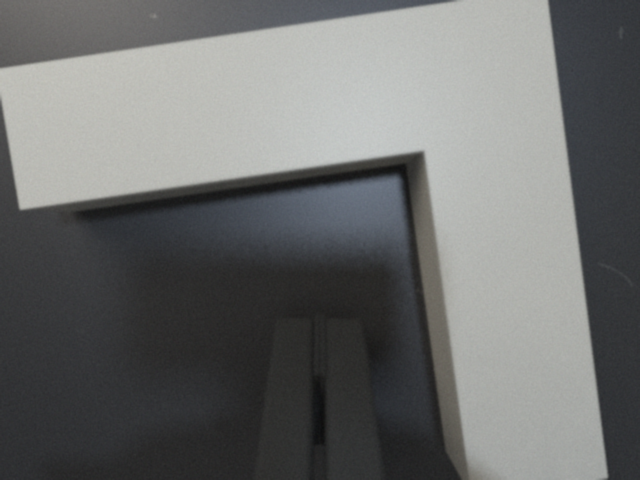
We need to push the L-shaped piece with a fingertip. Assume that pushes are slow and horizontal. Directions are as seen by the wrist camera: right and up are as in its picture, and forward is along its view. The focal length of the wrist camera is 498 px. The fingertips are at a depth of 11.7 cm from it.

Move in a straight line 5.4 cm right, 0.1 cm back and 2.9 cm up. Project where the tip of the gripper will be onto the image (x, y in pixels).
(551, 222)

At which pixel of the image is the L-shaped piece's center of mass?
(369, 189)

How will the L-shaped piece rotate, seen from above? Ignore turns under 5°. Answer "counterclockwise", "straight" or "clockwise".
counterclockwise

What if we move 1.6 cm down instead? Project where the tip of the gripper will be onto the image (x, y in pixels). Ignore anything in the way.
(319, 416)
